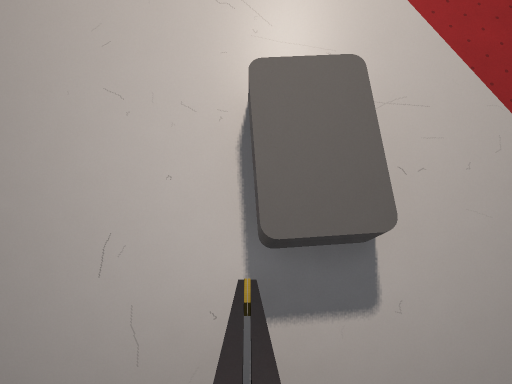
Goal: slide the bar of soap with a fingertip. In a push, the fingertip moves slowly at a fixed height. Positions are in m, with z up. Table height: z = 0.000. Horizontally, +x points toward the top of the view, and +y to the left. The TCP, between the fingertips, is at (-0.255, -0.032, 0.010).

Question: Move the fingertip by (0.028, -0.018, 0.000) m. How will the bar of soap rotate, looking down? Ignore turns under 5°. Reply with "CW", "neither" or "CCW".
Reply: neither
